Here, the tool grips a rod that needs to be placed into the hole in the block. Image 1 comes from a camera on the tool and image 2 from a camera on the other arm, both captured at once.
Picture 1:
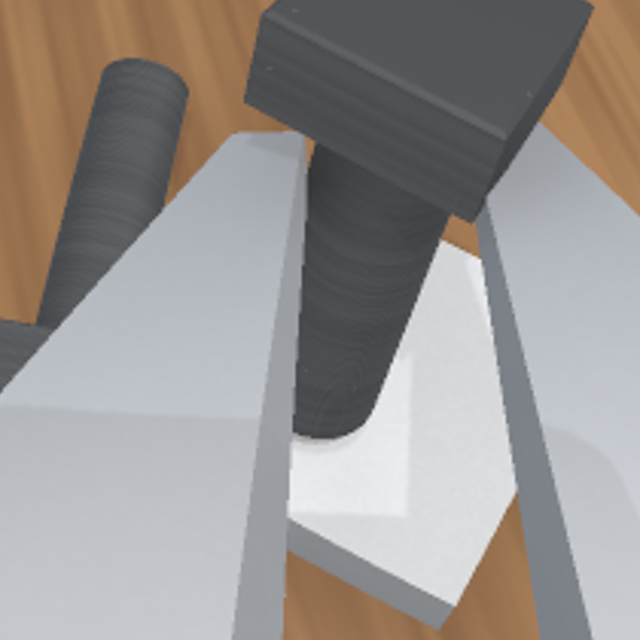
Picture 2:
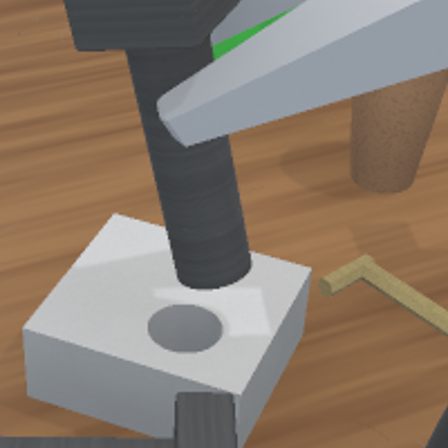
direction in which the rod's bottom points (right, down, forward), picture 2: [0.19, 0.78, 0.60]
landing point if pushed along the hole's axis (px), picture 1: (314, 426)
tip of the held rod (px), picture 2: (214, 269)
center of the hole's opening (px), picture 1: (314, 390)
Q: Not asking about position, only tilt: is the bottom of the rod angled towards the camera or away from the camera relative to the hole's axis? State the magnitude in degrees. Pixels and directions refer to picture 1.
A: towards, 13°
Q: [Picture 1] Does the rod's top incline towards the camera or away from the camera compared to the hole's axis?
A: away
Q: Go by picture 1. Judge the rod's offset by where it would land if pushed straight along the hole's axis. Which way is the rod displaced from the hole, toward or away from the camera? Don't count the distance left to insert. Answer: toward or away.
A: toward
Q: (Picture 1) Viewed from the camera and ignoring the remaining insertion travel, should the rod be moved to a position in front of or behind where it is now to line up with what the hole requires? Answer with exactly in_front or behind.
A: behind
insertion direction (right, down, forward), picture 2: [-0.04, 0.71, 0.70]
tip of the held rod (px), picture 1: (316, 387)
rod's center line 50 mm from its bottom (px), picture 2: (161, 12)
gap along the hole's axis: 14.4 mm
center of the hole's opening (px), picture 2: (185, 328)
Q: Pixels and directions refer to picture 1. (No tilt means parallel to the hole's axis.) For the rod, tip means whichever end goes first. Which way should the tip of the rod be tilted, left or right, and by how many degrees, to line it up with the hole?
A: Right, 8 degrees
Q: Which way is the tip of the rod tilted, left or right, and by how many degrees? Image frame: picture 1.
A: Left, 8 degrees
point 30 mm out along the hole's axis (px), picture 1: (320, 293)
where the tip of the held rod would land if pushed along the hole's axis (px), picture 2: (210, 326)
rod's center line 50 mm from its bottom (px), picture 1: (415, 81)
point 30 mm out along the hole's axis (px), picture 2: (191, 201)
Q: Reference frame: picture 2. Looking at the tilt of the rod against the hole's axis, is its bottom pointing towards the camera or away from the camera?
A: towards
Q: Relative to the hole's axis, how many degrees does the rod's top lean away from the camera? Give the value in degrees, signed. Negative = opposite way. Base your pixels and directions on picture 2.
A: 7
